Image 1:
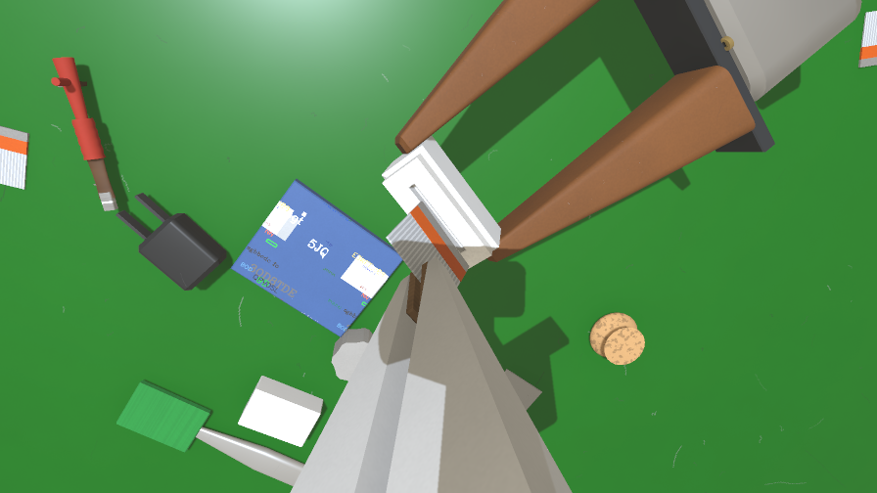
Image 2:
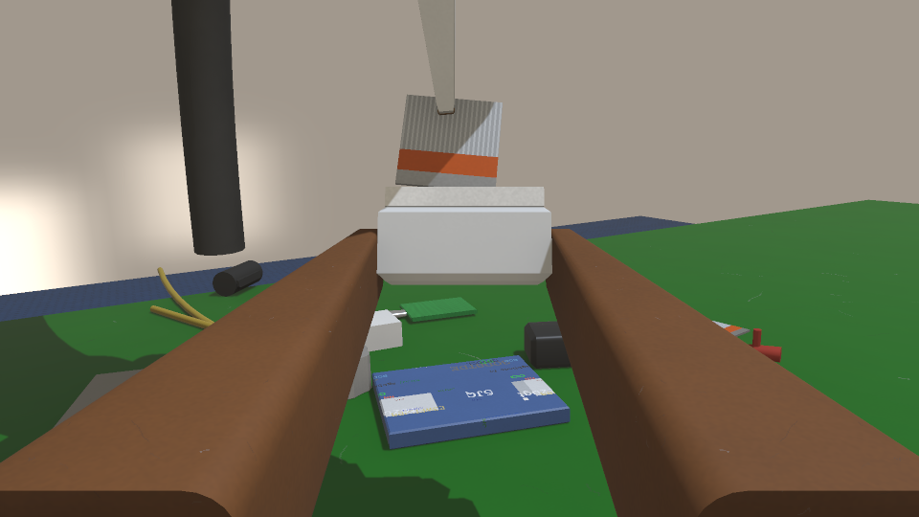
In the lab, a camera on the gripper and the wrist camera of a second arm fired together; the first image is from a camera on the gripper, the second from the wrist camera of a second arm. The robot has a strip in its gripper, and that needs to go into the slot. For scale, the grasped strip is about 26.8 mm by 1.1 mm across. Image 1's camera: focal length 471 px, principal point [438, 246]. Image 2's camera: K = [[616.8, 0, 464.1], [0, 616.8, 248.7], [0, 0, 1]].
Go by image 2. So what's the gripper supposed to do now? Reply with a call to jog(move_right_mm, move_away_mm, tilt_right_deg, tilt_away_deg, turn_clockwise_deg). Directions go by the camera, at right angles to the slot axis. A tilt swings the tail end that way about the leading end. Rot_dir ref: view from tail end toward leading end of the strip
jog(5.1, -0.8, -5, -8, 0)
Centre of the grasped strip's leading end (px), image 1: [445, 234]
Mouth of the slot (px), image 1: [437, 219]
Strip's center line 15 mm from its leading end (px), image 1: [429, 255]
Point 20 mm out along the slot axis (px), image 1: [426, 247]
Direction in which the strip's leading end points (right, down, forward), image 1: [0.32, -0.44, 0.84]
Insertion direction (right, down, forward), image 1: [0.16, -0.45, 0.88]
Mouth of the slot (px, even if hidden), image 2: [464, 192]
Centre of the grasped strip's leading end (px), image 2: [445, 188]
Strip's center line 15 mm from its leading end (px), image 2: [450, 136]
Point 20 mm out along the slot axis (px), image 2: [464, 120]
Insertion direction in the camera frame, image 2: [0.00, 0.99, -0.13]
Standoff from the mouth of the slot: 1.4 mm
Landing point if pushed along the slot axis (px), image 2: [445, 193]
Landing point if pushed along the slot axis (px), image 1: [445, 232]
